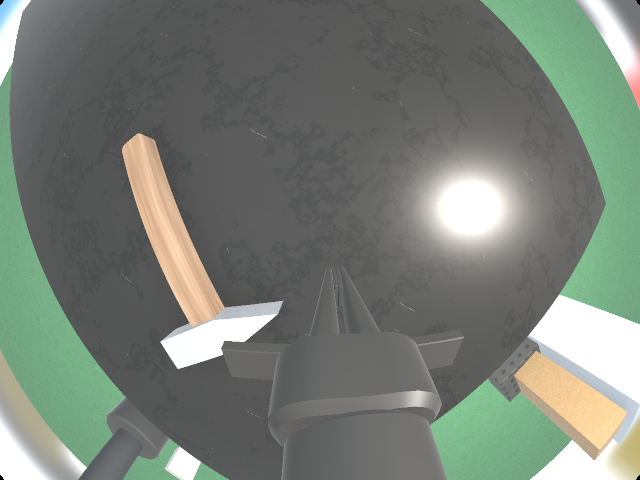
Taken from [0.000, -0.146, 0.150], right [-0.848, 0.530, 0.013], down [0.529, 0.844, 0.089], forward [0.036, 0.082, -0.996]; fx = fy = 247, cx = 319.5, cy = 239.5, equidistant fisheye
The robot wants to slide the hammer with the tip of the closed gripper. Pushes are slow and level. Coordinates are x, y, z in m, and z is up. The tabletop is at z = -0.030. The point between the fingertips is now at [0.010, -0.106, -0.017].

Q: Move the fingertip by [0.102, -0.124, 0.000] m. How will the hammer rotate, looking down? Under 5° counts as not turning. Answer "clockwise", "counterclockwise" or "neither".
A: counterclockwise
